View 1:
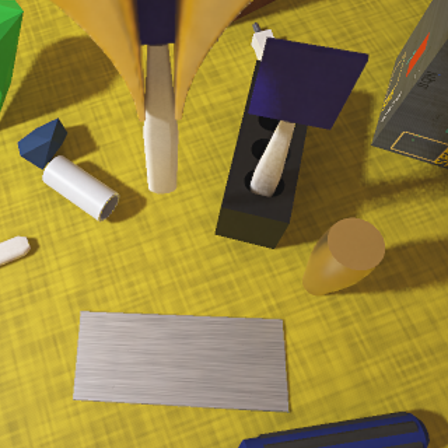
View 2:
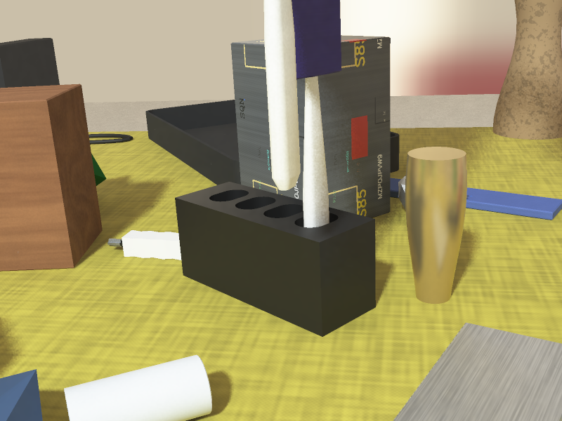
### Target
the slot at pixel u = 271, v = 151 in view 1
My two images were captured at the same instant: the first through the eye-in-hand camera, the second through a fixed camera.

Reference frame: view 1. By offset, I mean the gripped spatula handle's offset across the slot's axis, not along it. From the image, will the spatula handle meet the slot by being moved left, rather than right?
No
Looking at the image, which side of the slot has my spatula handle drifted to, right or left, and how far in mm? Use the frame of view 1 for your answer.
Left, 43.2 mm
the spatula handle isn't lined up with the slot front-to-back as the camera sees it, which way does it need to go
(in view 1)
back, away from the camera
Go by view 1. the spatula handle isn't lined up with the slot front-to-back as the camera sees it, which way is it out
forward, toward the camera
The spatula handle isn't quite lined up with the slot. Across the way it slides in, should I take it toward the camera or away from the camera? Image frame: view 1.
away
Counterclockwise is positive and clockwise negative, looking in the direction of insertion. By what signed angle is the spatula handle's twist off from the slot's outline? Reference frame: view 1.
+17°
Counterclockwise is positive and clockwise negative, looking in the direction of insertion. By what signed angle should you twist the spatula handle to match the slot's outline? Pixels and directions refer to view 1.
-17°
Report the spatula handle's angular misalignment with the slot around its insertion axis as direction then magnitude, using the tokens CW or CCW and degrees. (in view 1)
CCW 17
